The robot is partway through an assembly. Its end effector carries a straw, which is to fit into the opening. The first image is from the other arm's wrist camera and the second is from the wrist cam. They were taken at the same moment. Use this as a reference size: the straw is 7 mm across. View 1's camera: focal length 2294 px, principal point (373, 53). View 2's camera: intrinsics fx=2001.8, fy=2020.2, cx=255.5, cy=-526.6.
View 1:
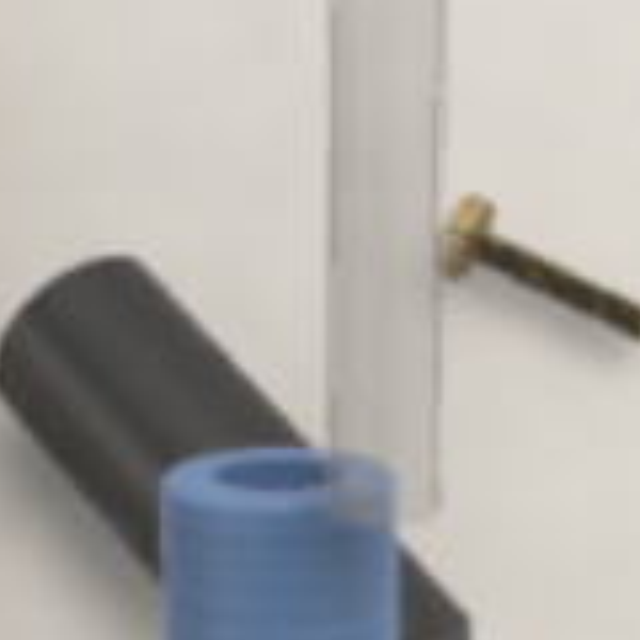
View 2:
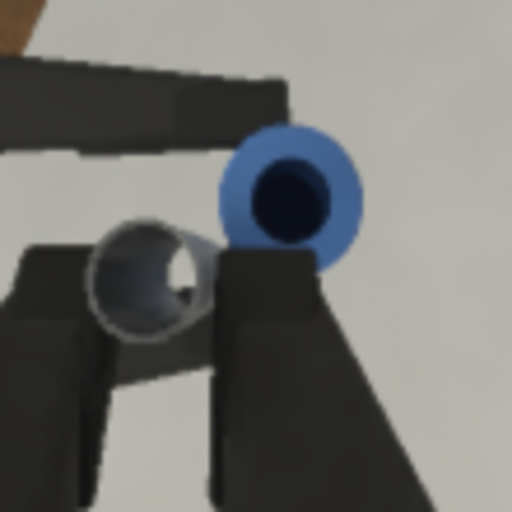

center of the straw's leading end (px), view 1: (382, 510)
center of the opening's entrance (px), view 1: (279, 474)
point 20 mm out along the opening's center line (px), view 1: (277, 162)
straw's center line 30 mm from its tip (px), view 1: (387, 7)
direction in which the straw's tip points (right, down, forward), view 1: [-0.01, 1.00, 0.08]
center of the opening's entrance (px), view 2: (290, 200)
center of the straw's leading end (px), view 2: (198, 274)
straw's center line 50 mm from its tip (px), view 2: (175, 276)
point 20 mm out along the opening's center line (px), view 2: (295, 191)
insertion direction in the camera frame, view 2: [0.00, 0.38, 0.93]
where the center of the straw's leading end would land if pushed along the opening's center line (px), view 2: (198, 274)
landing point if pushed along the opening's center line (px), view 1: (382, 514)

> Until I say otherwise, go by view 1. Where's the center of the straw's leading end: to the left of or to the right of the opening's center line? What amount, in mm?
right, 6.3 mm

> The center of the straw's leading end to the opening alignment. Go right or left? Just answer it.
left

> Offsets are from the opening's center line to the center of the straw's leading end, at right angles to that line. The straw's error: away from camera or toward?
Toward the camera.

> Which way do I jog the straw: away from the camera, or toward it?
away

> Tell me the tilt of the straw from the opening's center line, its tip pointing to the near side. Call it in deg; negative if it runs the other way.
-1
